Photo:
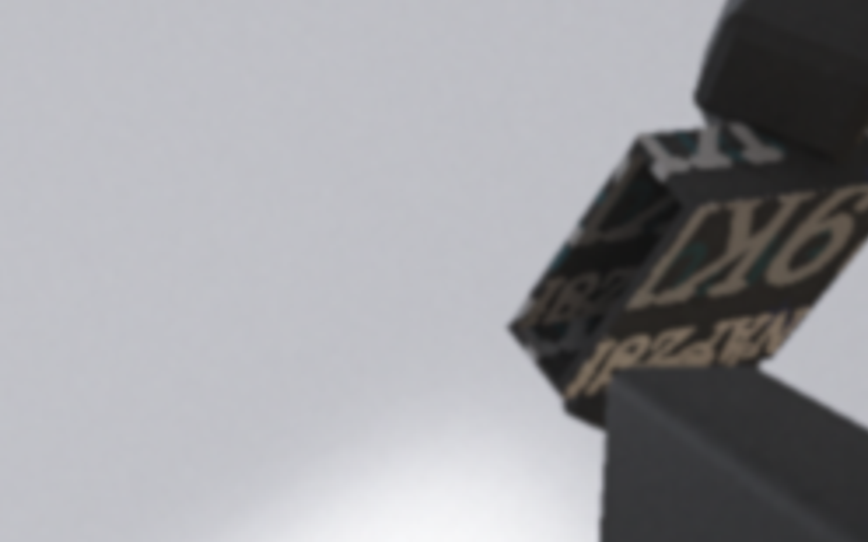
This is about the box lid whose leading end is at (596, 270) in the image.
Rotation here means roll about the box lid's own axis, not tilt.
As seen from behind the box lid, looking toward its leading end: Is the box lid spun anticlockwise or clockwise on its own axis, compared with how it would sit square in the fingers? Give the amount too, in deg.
11° anticlockwise
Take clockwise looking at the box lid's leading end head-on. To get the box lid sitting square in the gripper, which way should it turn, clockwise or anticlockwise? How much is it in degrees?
11° anticlockwise
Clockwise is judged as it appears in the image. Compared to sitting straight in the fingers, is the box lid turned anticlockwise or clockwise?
Clockwise
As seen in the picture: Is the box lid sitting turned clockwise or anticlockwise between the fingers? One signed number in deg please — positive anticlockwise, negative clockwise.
-11
